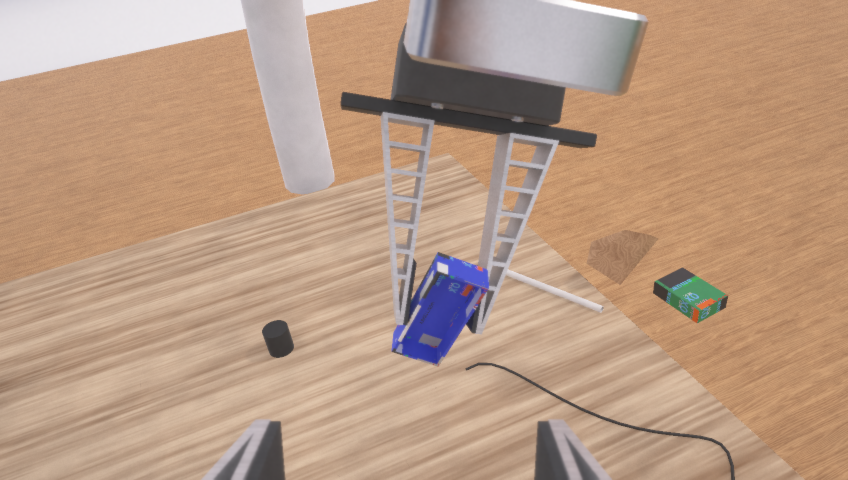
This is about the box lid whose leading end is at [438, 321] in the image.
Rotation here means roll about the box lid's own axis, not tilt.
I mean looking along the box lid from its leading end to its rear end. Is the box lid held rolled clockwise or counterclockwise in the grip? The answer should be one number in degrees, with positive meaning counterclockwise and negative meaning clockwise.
-12

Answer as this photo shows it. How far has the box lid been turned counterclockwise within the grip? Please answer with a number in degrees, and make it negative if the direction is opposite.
-12

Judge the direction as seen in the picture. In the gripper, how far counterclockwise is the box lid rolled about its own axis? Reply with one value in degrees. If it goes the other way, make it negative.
-12

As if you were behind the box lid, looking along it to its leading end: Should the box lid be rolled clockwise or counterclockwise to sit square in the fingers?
Clockwise
